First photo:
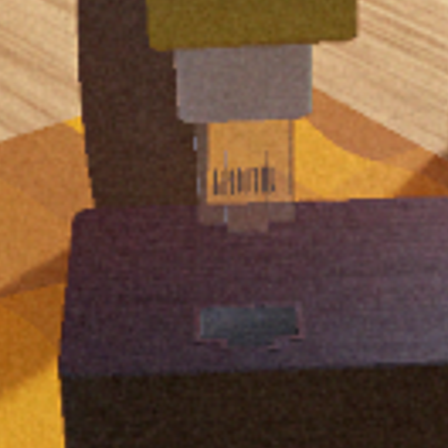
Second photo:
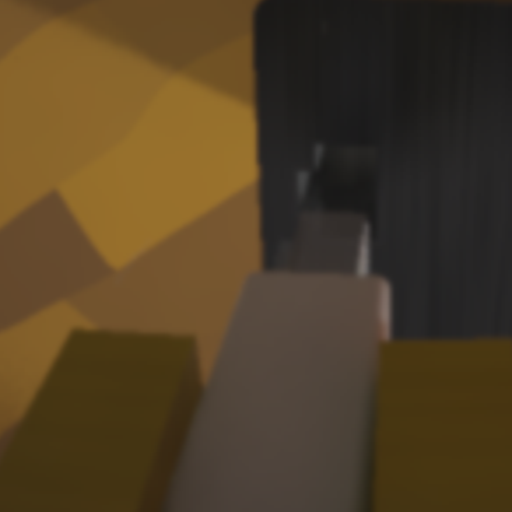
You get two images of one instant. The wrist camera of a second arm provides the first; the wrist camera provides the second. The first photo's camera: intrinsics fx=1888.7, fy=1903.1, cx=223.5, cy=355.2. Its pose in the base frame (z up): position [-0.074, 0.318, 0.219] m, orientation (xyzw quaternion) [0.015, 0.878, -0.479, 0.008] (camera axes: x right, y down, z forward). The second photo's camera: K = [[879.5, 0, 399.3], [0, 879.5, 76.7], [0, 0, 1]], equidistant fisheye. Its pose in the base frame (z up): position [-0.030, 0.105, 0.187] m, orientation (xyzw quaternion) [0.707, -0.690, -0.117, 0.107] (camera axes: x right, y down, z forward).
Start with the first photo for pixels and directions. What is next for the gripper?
It's lined up and straight, so push it straight in.
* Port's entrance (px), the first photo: [248, 322]
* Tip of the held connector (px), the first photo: [245, 210]
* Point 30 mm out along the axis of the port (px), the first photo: [243, 107]
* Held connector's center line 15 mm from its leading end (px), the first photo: [243, 99]
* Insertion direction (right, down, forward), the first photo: [0.03, 0.84, 0.54]
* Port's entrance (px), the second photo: [346, 193]
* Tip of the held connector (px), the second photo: [336, 261]
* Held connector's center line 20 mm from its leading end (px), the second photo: [312, 378]
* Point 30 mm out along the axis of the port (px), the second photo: [323, 337]
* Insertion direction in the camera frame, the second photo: [0.02, -0.31, 0.95]
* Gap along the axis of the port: 16 mm
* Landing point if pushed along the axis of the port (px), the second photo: [347, 193]
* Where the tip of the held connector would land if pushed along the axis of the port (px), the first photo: [248, 322]
